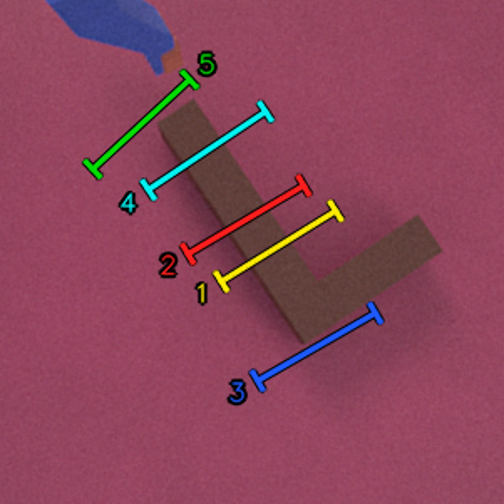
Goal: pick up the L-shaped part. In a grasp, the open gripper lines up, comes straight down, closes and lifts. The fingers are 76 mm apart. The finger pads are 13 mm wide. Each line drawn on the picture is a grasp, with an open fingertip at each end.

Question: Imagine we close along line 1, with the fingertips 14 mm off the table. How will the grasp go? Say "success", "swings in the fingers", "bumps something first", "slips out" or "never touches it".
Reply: success
